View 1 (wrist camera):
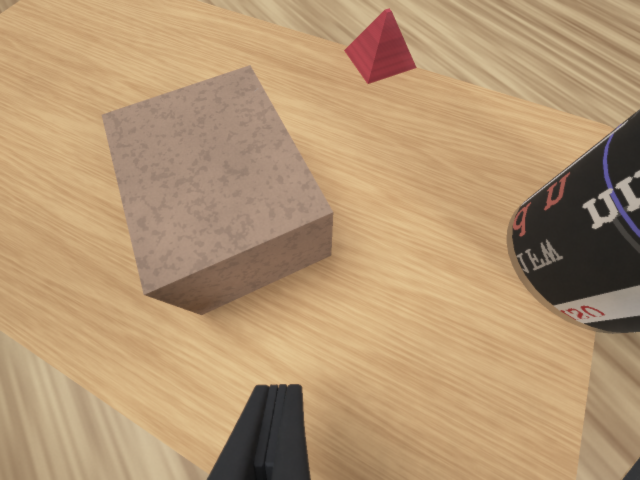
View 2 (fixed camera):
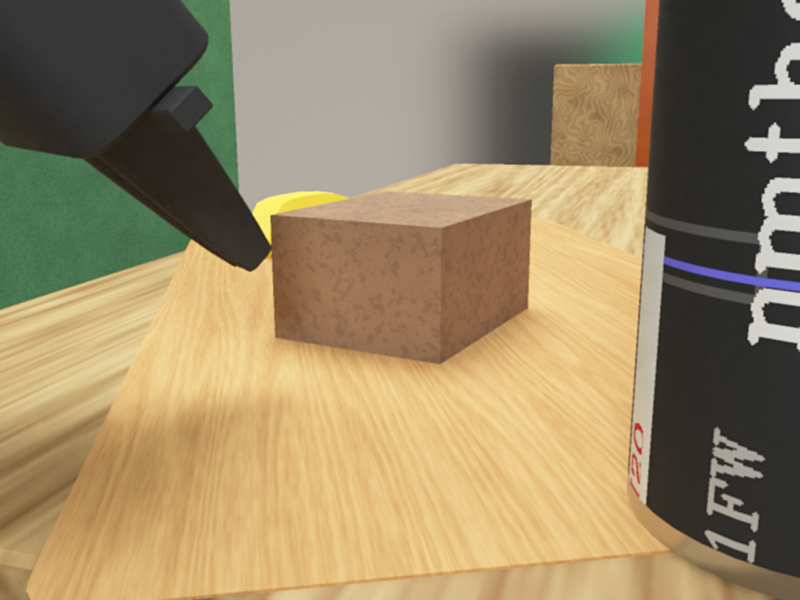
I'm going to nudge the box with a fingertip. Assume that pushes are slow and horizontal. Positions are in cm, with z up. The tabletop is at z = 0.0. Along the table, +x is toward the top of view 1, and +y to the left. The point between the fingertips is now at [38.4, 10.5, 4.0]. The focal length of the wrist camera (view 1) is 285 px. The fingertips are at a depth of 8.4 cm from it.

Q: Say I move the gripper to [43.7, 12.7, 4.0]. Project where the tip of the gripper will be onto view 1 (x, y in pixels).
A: [229, 231]

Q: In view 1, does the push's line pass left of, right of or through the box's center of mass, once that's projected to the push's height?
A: Through it

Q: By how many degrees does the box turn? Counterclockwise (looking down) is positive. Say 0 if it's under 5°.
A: 0

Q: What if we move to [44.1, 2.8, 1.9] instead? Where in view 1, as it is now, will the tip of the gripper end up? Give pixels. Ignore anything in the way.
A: [471, 240]

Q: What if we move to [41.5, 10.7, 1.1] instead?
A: [289, 305]

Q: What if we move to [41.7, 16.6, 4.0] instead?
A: [108, 283]

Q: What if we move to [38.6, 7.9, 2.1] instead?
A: [362, 382]

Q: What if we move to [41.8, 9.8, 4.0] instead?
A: [307, 280]
